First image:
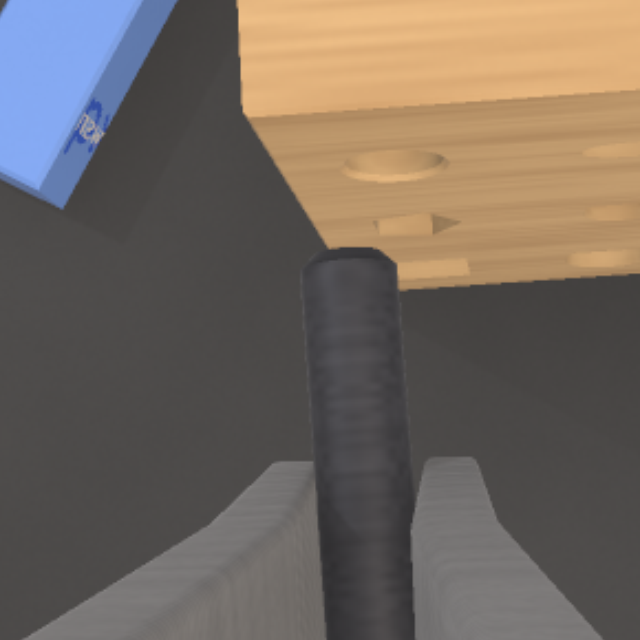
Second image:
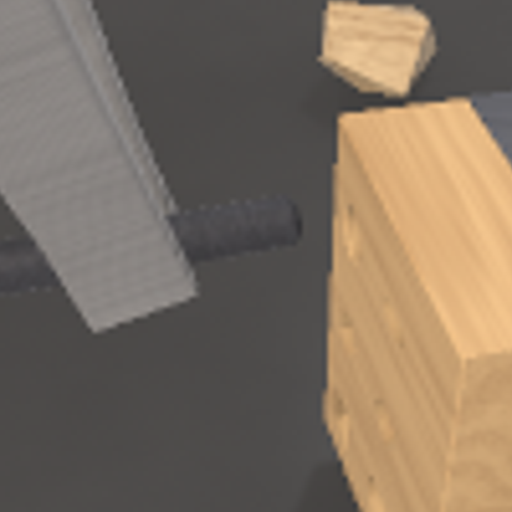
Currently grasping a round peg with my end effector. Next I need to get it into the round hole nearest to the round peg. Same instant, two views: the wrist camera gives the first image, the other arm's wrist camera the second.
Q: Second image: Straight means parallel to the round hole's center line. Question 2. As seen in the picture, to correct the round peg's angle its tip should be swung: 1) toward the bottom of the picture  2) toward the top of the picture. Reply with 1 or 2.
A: 1
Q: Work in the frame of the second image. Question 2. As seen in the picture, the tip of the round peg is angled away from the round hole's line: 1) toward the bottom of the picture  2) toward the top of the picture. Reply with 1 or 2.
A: 2
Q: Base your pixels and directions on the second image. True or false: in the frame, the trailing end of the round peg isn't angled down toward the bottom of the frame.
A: False
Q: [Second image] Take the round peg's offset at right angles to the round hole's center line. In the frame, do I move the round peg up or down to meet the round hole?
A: down
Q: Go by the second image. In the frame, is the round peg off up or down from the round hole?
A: up
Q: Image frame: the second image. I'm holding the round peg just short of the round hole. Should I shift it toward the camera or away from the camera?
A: I should shift it toward the camera.
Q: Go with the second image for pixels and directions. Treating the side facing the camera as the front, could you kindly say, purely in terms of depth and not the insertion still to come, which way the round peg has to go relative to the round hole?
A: Toward the front
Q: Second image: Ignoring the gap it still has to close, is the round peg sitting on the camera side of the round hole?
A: No
